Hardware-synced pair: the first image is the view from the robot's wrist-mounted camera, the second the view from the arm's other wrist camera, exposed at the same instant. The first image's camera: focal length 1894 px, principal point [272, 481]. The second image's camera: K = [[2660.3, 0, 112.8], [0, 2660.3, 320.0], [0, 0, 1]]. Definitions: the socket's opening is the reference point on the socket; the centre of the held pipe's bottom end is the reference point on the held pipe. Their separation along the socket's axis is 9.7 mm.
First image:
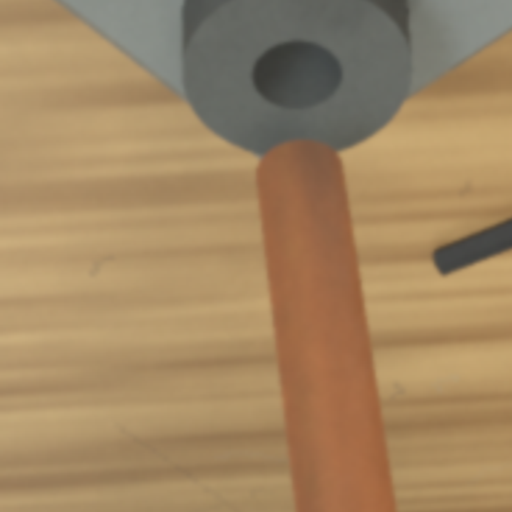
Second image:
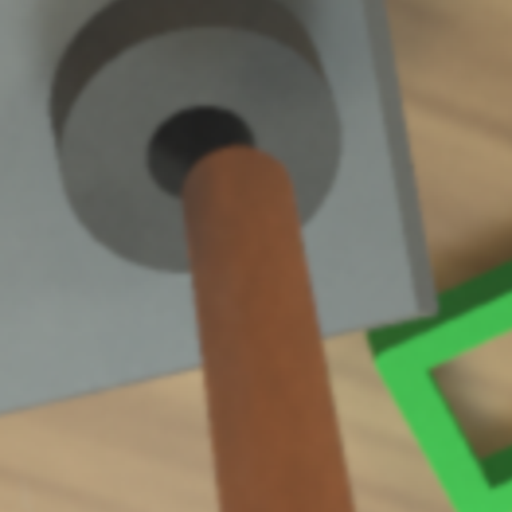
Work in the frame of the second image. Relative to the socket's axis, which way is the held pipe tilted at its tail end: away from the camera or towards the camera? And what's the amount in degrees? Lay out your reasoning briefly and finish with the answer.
If it were straight, the held pipe would be seen about 33° from end-on
It's seen about 30° from end-on
Its tail end leans 33 - 30 = 3° towards the camera, so its tip points away from the camera
=> 3 degrees towards
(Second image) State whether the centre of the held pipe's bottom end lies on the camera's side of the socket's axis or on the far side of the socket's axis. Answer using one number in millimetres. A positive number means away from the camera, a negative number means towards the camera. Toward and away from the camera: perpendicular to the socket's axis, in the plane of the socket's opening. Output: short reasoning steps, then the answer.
The second image: tip at [237, 196], socket at [201, 154]
The first image: tip at [299, 172], socket at [297, 75]
Let g be the gap along the axis, d the offset away from the second image's camera, and s the offset to the right in the second image
s ≈ 1.7 mm
In the second image it looks 3.5 mm out along the axis: 0.52 g + 0.85 d - 0.01 s = 3.5
In the first image it looks 8.4 mm out along the axis: 0.68 g - 0.54 d + 0.5 s = 8.4
Solving: g = 9.7 mm, d = -1.8 mm
=> -1.8
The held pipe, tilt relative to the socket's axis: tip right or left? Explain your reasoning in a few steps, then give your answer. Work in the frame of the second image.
Tip at [237, 196]
30 mm back along its center line: [275, 437]
If it were straight, that would be at [308, 450]
The difference has a component of 28.3 px left
At about 16.42 px/mm, that's 28.3 / 16.42 = 1.7 mm
Its tail end leans asin(1.7 / 30) = 3° that way, so its tip points right
=> right
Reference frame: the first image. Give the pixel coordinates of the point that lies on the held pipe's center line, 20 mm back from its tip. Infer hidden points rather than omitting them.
[323, 345]
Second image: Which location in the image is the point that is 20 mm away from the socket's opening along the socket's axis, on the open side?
[240, 303]
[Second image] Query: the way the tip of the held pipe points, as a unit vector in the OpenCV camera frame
[-0.04, -0.53, 0.85]
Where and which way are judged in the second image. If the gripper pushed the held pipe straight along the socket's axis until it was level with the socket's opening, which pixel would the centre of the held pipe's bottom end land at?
[218, 127]
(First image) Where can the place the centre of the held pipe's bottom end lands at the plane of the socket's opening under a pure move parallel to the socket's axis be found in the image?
[297, 96]
